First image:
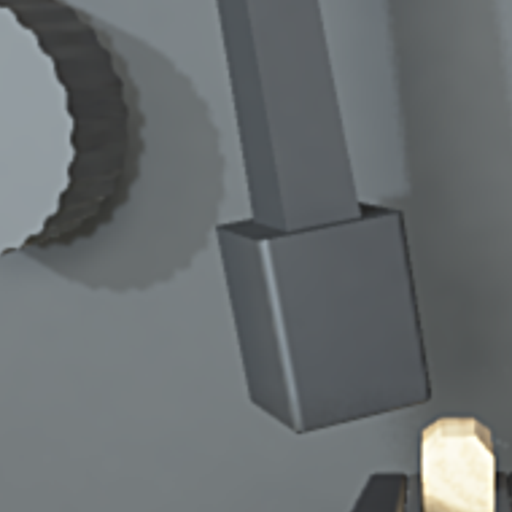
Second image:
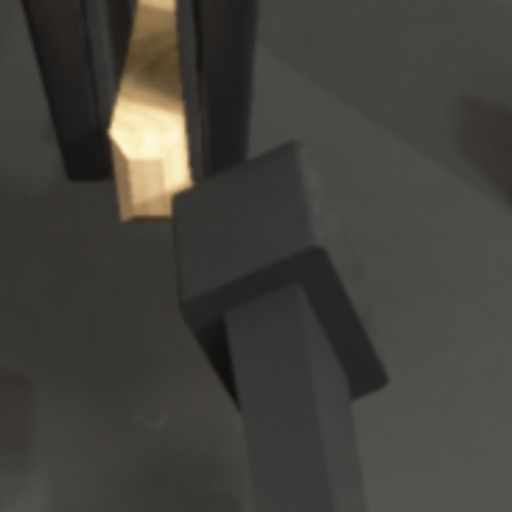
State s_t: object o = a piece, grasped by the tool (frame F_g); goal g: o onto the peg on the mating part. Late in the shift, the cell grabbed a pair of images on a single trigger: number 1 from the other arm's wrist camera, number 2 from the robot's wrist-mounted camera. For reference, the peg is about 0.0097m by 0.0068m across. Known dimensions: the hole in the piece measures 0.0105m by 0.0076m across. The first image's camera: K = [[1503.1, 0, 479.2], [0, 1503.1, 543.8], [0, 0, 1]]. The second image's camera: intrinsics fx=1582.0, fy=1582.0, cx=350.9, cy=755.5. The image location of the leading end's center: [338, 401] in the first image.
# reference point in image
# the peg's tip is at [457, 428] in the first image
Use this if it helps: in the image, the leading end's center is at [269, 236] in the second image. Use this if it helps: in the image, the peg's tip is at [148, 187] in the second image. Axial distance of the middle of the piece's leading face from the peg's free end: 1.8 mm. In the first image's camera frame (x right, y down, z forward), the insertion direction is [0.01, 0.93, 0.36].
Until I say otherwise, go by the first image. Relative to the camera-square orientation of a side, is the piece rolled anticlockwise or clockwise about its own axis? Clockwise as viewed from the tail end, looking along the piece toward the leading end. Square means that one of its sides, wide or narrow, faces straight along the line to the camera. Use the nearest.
Anticlockwise
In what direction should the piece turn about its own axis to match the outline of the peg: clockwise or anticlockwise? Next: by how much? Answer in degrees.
Clockwise, 22 degrees
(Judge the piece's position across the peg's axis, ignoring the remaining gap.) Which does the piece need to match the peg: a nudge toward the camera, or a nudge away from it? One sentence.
It needs a nudge toward the camera.
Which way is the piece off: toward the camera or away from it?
Away from the camera, 4.7 mm.
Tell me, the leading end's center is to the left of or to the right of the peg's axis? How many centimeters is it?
Left, 1.19 cm
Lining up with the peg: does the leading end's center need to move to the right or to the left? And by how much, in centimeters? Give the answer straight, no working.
Right, 1.19 cm
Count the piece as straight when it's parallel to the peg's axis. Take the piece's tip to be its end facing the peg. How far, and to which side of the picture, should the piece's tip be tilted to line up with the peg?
7° to the left
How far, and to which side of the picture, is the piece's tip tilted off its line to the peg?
7° to the right
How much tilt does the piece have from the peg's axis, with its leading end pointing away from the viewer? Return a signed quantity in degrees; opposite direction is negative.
-1
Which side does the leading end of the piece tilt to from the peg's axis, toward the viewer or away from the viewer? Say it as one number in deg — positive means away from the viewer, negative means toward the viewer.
-1
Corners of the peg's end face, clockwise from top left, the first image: [439, 419], [473, 419], [475, 437], [440, 437]
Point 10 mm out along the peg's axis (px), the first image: [455, 329]
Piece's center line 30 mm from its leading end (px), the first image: [284, 99]
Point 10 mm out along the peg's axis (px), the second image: [138, 242]
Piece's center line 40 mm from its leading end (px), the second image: [311, 496]
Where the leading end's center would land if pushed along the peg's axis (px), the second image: [270, 227]
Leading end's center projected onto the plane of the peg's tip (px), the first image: [339, 418]
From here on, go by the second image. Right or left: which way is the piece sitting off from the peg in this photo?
right
